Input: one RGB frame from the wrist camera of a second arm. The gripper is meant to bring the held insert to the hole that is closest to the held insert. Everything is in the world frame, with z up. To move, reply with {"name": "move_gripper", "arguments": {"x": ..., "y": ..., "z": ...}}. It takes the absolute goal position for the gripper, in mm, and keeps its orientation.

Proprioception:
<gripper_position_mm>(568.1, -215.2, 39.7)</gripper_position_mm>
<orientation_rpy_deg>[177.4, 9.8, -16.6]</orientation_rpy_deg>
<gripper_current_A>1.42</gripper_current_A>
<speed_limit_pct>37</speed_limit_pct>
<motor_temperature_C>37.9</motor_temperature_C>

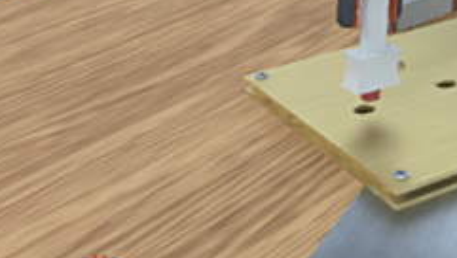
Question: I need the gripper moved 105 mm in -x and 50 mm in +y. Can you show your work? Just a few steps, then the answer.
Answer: Now at (568.1, -215.2, 39.7)
Move by (-105.0, 50.0, 0.0)
x: 568.1 - 105.0 = 463.1
y: -215.2 + 50.0 = -165.2
z: 39.7 + 0.0 = 39.7
Answer: {"name": "move_gripper", "arguments": {"x": 463.1, "y": -165.2, "z": 39.7}}
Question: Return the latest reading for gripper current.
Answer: 1.42 A
